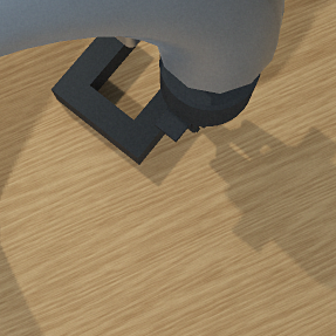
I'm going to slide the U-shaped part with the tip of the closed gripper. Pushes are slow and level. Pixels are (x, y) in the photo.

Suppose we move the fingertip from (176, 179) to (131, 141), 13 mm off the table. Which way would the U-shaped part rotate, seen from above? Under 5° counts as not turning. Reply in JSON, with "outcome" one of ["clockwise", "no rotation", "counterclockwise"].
{"outcome": "clockwise"}
